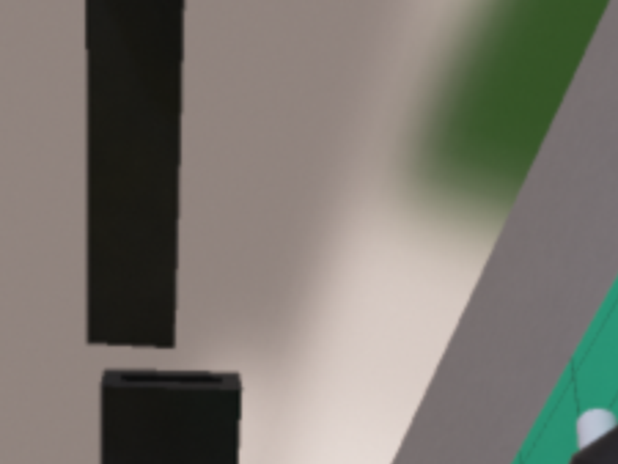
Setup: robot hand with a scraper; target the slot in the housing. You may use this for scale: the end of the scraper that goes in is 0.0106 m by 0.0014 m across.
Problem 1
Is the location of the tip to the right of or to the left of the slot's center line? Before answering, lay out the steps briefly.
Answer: Tip at (131, 345), slot at (171, 378)
Gap along the axis ≈ 2.4 mm
Pushed straight in, it lands at (130, 365)
Its miss has a component of 41.0 px to the left
Scale that way ≈ 8.45 px/mm
Offset = 41.0 / 8.45 = 4.9 mm
So: left
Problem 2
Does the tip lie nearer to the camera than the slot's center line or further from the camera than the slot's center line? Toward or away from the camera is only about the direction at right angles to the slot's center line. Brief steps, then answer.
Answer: Tip at (131, 345), slot at (171, 378)
Gap along the axis ≈ 2.4 mm
Pushed straight in, it lands at (130, 365)
Its miss has a component of 13.0 px further from the camera
Scale that way ≈ 2.45 px/mm
Offset = 13.0 / 2.45 = 5.3 mm
So: further
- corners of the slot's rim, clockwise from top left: (121, 374), (221, 377), (222, 383), (120, 380)
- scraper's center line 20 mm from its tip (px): (133, 176)
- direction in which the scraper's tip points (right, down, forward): [-0.02, 0.95, 0.32]
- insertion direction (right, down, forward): [-0.02, 0.95, 0.32]
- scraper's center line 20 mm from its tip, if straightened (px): (133, 176)
